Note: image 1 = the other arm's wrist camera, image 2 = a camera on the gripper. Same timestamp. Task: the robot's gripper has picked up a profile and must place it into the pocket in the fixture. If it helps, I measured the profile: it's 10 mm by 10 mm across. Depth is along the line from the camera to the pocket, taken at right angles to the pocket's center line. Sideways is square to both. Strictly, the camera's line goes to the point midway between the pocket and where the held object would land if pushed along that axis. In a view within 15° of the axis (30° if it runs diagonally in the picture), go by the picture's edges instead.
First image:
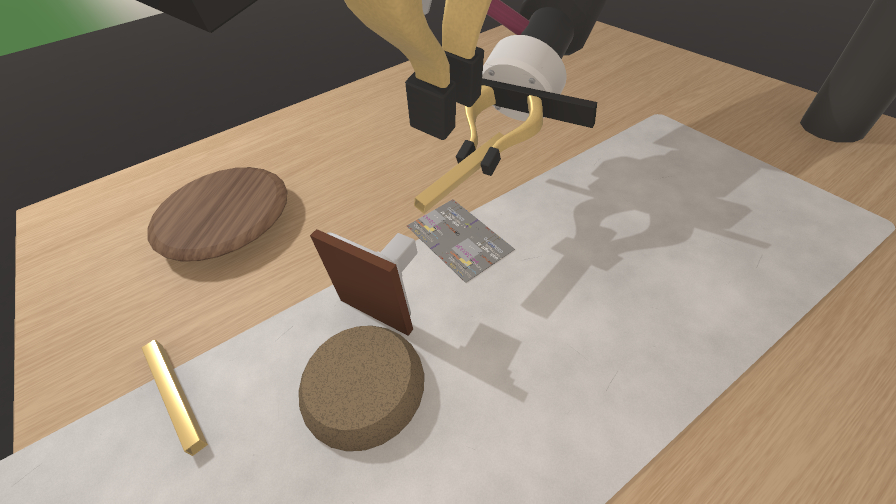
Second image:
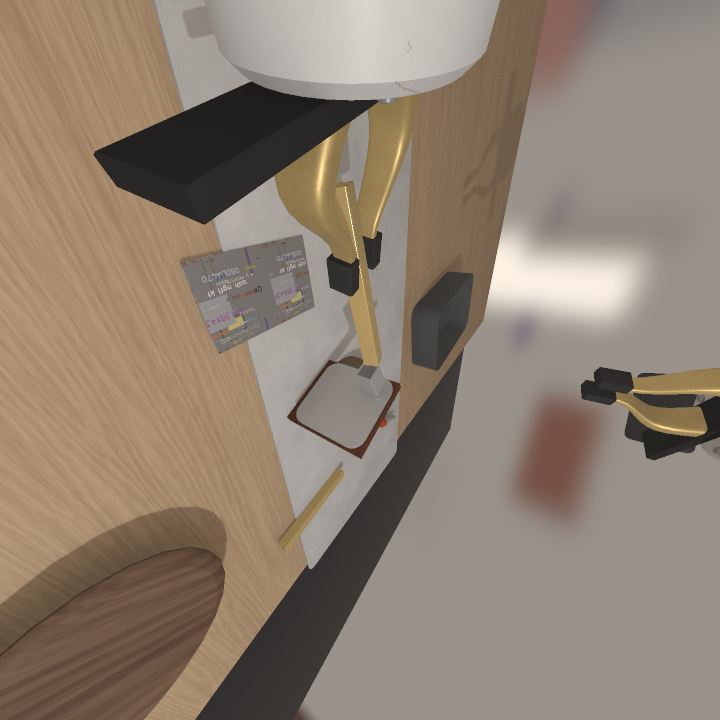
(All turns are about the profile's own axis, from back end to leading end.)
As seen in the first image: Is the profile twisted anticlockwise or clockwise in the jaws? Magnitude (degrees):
Clockwise, 16°

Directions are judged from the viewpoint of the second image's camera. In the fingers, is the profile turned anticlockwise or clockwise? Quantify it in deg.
Anticlockwise, 16°
